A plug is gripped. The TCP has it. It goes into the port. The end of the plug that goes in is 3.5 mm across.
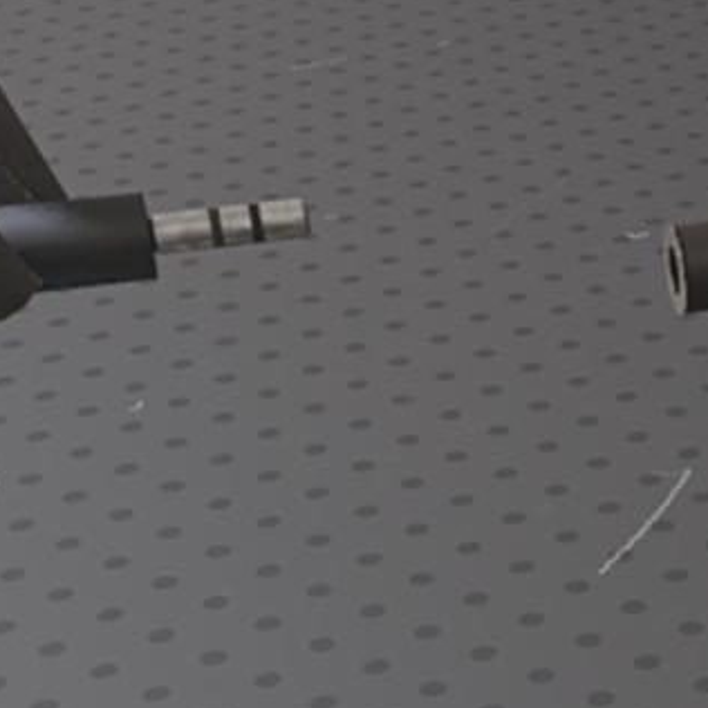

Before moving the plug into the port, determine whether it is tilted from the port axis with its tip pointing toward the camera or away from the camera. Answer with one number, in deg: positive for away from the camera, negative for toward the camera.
0
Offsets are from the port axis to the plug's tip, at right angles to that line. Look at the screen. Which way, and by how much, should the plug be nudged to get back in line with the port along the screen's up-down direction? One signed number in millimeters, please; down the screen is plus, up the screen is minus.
+8 mm
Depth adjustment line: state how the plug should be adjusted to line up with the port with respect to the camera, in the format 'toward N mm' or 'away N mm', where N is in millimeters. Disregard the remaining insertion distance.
toward 44 mm
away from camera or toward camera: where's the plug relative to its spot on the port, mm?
away from camera, 44 mm
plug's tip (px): x=309, y=217
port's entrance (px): x=674, y=270
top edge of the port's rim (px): x=671, y=244
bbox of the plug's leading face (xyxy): [306, 203, 311, 231]
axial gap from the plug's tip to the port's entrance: 25 mm
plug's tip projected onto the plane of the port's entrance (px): x=578, y=186
